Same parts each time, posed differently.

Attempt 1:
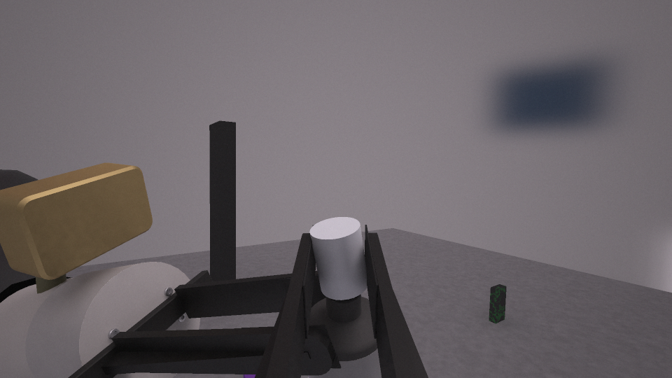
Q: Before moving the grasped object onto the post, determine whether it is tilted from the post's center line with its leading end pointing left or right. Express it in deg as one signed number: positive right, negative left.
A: 5.9
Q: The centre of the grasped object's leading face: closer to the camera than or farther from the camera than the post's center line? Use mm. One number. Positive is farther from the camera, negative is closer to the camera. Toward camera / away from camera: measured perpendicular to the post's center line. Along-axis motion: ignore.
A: -2
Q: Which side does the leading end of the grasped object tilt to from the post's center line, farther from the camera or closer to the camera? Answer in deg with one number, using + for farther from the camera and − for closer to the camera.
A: -1.3
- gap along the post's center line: 4 mm

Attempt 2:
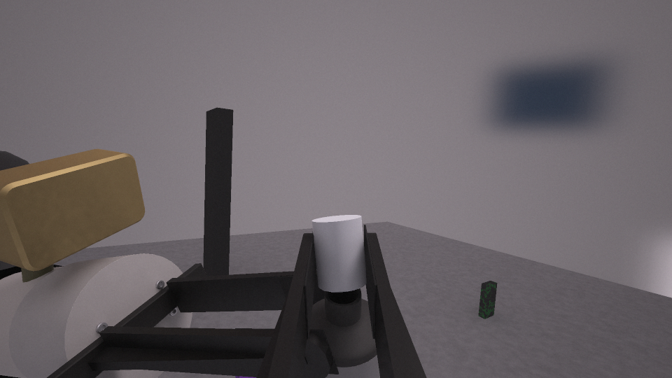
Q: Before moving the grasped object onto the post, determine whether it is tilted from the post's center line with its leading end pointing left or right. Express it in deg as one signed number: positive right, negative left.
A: 5.0
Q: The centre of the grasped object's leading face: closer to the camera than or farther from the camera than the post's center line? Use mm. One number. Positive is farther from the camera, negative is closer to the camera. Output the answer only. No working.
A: 0
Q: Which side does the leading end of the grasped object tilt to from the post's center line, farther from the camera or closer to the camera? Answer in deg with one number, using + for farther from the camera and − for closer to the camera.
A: -19.2
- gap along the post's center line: 4 mm

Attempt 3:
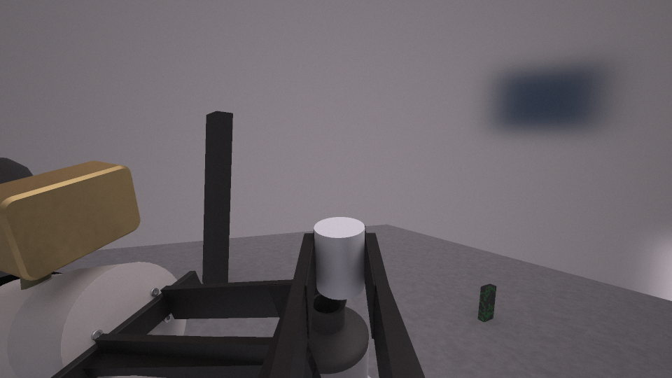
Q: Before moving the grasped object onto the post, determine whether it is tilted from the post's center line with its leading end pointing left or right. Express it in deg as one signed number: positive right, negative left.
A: 0.5
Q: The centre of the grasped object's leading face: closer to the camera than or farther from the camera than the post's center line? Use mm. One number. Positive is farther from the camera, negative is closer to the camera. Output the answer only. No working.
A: 0
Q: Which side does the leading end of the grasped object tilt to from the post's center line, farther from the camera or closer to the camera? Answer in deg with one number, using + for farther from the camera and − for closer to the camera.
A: -3.0
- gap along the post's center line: 8 mm
